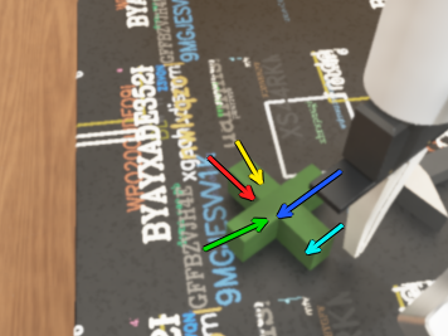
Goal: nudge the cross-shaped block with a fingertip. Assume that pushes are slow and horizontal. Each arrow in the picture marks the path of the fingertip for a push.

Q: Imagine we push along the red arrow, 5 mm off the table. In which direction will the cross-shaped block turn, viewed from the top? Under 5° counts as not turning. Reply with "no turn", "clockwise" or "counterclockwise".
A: no turn
